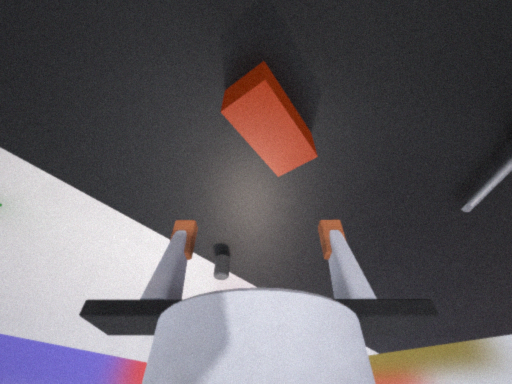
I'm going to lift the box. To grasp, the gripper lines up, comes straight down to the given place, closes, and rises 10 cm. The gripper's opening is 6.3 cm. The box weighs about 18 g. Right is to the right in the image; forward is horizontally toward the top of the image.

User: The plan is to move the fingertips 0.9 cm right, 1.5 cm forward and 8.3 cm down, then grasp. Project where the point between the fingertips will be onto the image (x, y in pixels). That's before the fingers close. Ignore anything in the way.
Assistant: (270, 117)

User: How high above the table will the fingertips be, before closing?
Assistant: 1.5 cm

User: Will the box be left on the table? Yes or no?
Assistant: No

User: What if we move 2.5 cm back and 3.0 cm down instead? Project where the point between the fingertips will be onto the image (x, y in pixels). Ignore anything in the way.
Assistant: (257, 210)

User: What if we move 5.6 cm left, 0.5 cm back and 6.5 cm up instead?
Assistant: (97, 382)

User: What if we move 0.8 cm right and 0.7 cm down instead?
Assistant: (273, 214)

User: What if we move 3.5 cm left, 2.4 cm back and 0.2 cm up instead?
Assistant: (196, 252)
